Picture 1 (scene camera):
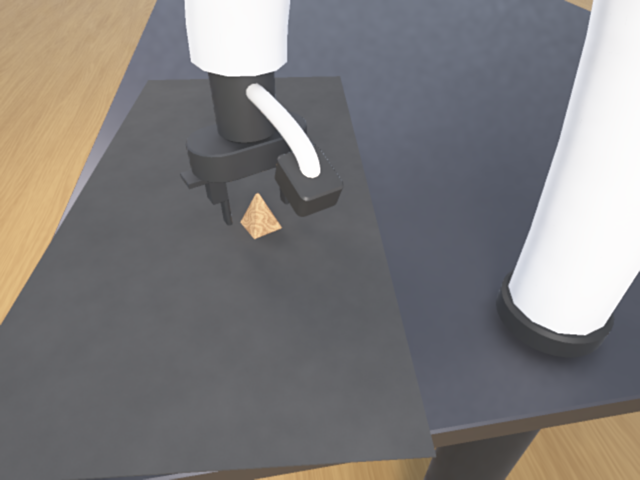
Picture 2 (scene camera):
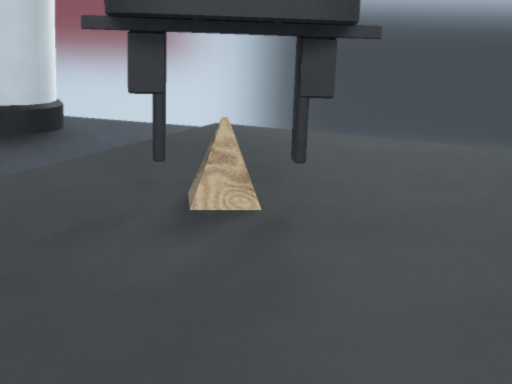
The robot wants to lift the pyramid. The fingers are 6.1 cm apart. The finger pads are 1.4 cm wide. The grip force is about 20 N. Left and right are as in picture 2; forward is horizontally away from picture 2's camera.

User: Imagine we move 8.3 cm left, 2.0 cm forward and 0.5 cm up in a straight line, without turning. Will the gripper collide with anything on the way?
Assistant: Yes.
